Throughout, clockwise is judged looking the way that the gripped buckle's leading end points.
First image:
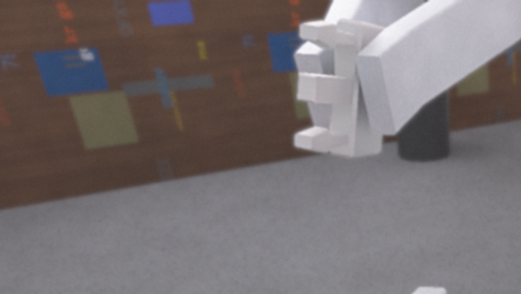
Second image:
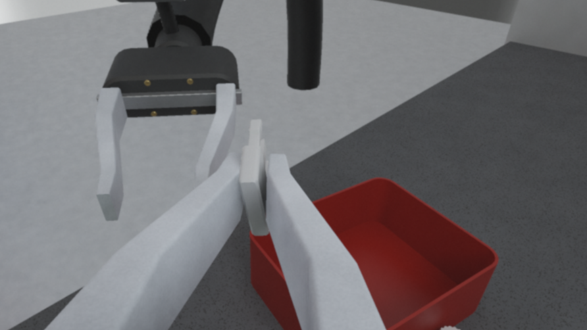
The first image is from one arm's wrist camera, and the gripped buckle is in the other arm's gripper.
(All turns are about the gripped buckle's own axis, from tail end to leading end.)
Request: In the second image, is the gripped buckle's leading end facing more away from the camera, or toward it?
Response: Away
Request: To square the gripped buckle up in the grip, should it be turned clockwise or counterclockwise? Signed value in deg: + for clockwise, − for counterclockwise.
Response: 7
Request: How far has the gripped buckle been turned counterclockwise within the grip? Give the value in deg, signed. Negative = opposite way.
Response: 7
